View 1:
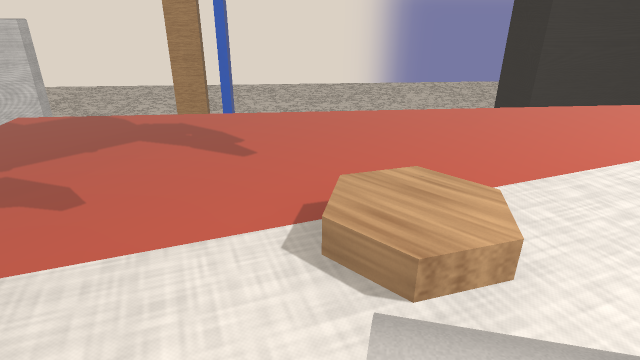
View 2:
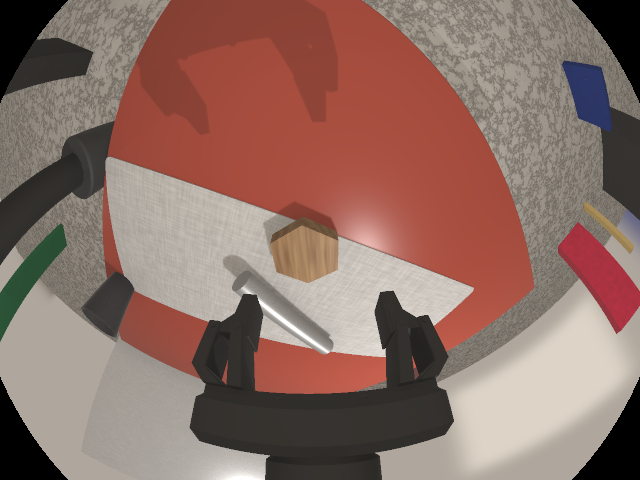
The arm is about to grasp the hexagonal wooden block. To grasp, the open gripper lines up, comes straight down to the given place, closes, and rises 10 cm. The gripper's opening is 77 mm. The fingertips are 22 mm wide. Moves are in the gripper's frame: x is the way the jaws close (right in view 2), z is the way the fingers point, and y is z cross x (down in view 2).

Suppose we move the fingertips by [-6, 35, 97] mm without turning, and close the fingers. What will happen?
A finger hits the hexagonal wooden block on the way in.

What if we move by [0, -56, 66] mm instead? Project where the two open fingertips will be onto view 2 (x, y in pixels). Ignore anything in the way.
[264, 184] and [367, 182]

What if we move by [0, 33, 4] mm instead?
[269, 326] and [368, 323]

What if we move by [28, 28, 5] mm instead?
[305, 321] and [402, 315]

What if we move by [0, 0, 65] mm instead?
[273, 245] and [360, 243]

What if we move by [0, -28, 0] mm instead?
[250, 274] and [385, 271]

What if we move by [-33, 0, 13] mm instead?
[220, 289] and [326, 290]

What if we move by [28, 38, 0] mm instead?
[306, 333] and [401, 327]

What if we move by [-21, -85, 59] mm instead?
[229, 152] and [341, 146]
